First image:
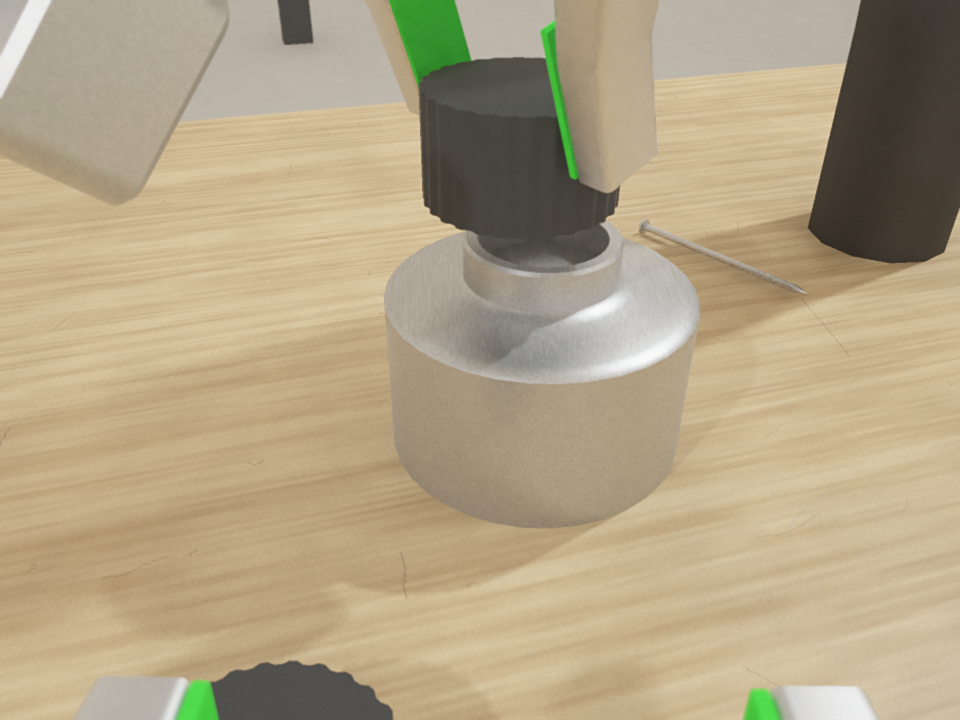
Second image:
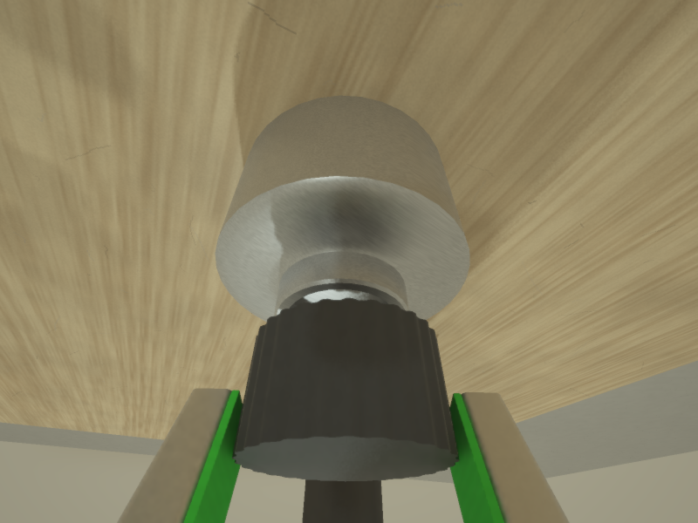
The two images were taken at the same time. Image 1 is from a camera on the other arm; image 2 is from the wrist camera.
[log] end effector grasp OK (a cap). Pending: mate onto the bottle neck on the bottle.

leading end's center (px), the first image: [520, 196]
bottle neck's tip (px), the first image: [543, 235]
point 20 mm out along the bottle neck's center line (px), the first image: [546, 159]
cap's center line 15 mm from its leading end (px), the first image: [522, 135]
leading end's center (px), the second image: [346, 348]
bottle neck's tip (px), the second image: [341, 321]
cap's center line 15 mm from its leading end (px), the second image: [346, 407]
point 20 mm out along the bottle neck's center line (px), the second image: [340, 387]
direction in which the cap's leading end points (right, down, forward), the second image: [0.01, -0.76, 0.65]
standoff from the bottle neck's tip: 12.1 mm
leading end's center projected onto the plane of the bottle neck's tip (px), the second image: [346, 309]
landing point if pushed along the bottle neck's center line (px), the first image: [518, 241]

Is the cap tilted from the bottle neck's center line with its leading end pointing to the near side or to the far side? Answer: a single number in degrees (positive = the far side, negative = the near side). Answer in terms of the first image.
0

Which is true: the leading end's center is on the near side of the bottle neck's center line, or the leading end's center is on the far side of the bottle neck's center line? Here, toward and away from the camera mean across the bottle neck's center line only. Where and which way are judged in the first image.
near side

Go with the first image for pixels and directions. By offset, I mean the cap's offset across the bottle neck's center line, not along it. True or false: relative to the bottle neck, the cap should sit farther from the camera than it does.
True

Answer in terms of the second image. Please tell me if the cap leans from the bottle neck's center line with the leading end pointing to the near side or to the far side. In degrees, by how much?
0°
